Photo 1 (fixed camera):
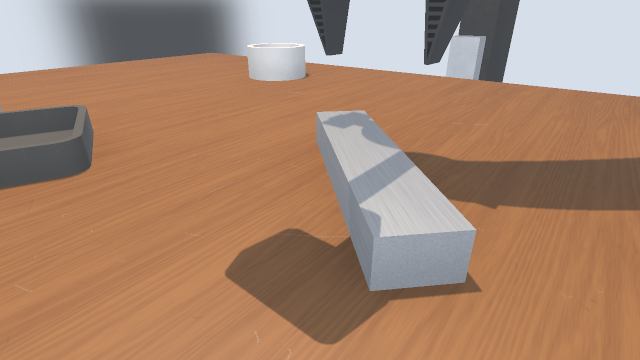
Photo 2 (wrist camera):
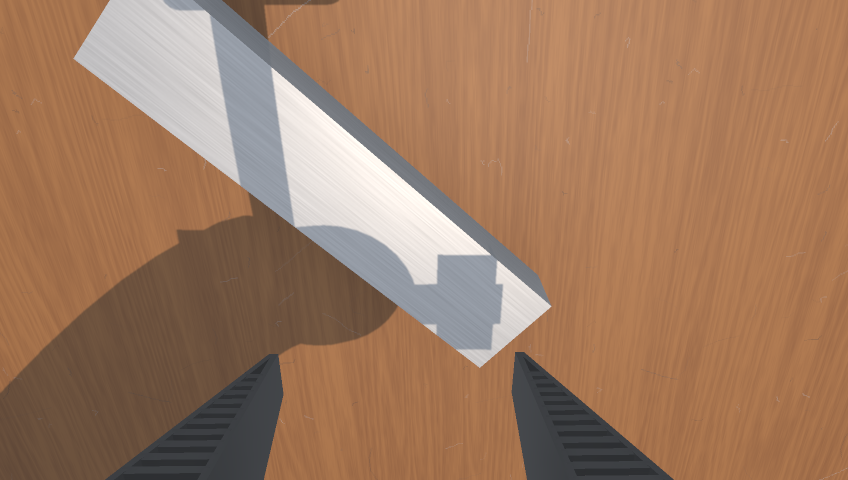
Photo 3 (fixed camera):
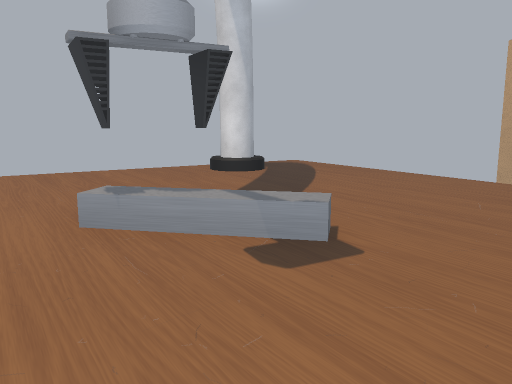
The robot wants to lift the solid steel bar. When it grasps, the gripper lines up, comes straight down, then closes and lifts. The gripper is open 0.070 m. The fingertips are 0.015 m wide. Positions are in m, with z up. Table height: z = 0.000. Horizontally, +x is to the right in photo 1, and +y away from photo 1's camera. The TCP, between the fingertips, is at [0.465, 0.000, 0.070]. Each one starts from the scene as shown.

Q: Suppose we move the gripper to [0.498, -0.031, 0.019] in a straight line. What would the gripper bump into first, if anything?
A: The solid steel bar

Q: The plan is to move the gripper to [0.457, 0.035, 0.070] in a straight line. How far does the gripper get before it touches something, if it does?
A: All the way

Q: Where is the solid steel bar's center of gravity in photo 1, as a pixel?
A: [365, 168]
